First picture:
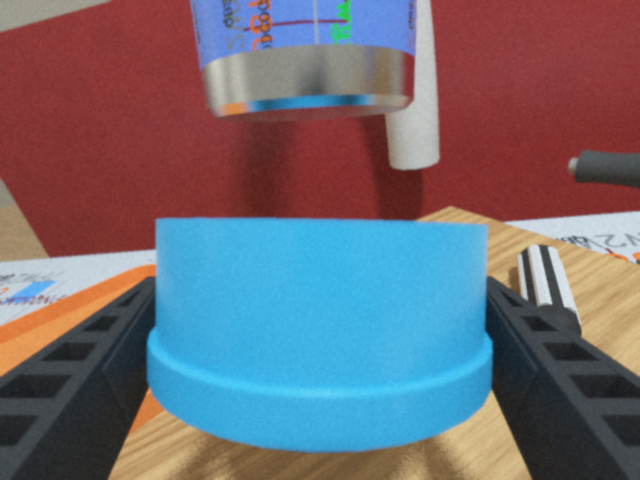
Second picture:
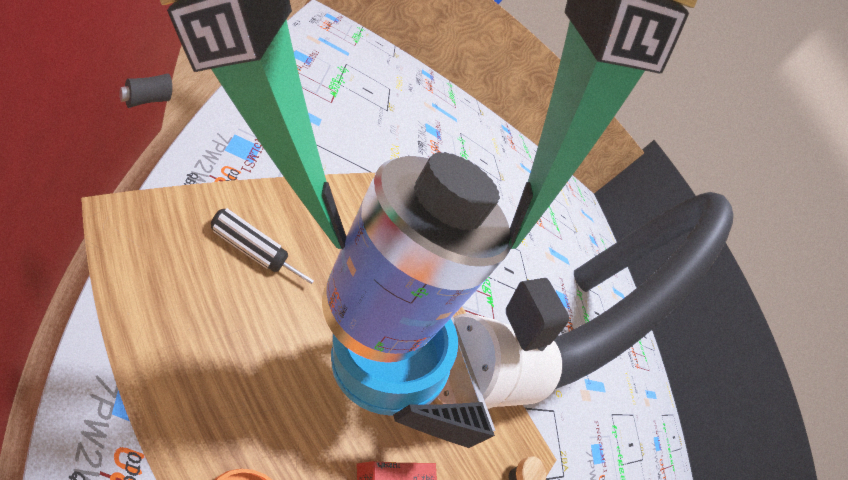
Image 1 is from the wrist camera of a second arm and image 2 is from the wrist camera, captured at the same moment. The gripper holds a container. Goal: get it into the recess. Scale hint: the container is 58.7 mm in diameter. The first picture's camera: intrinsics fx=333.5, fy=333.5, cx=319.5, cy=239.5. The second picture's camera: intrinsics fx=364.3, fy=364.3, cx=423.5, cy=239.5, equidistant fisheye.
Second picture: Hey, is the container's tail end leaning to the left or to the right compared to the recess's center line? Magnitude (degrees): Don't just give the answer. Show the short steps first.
Leading end at [376, 311]
50 mm back along its center line: [418, 248]
If it were straight, that would be at [386, 241]
The difference has a component of 32.8 px to the right
At about 2.42 px/mm, that's 32.8 / 2.42 = 13.6 mm
Its tail end leans asin(13.6 / 50) = 16° that way, so its leading end points to the left
Answer: 16° right
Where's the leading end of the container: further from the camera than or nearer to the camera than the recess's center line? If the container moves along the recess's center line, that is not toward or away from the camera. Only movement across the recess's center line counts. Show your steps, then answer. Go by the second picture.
The second picture: leading end at [376, 311], recess at [396, 335]
The first picture: leading end at [311, 115], recess at [321, 223]
Let g be the gap along the axis, d the offset away from the second picture's camera, and s the offset to the right in the second picture
s ≈ -12.7 mm
In the second picture it looks 9.5 mm out along the axis: 0.54 g + 0.84 d + 0.05 s = 9.5
In the first picture it looks 32.0 mm out along the axis: 1.0 g + 0.01 d + 0.01 s = 32.0
Solving: g = 32.2 mm, d = -8.6 mm
Answer: Nearer
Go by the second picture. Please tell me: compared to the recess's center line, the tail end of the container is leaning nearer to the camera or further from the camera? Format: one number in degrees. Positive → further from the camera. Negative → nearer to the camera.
1
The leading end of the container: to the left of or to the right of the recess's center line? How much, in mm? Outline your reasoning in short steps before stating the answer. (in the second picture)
Leading end at [376, 311], recess at [396, 335]
Gap along the axis ≈ 32.2 mm
Pushed straight in, it lands at [372, 343]
Its miss has a component of 21.6 px to the left
Scale that way ≈ 1.71 px/mm
Offset = 21.6 / 1.71 = 12.6 mm
Answer: 12.6 mm left
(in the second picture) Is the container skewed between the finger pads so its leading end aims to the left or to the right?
Left
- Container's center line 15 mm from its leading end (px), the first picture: [307, 58]
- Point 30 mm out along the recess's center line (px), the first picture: [324, 104]
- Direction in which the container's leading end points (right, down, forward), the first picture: [0.05, 0.95, 0.29]
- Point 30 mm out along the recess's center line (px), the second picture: [402, 305]
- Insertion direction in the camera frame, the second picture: [-0.17, 0.72, 0.67]
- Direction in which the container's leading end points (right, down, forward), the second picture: [-0.44, 0.66, 0.61]
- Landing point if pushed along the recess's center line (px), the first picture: [309, 224]
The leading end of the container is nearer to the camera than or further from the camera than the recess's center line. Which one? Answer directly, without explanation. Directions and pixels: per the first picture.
Further
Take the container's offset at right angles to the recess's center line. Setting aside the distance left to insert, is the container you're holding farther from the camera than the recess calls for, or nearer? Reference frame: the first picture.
Farther
